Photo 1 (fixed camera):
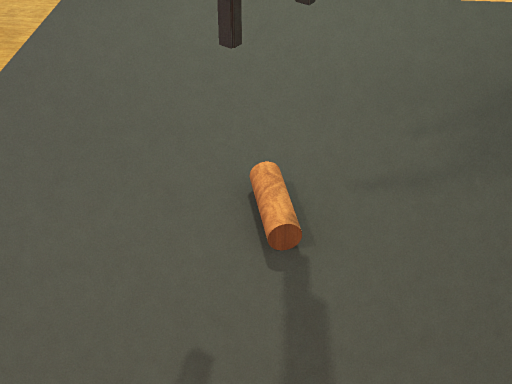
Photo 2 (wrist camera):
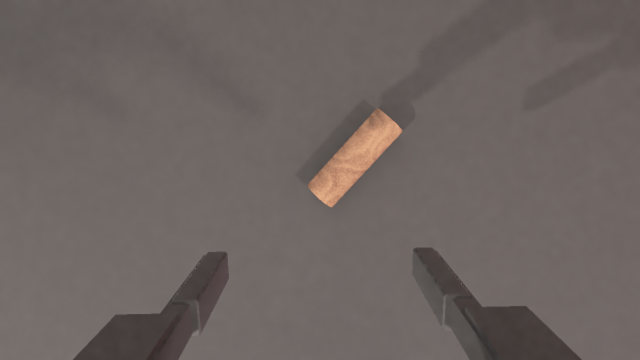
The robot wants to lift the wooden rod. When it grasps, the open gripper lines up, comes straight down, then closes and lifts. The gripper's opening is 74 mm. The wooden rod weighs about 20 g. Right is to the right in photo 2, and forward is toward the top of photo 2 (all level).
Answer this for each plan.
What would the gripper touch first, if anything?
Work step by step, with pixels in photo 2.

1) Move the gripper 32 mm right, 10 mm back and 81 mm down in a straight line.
Path of the gripper's tip: (320, 263) to (371, 225)
Height above the table: 137 mm to 57 mm
Nothing is in the way.
Answer: Nothing
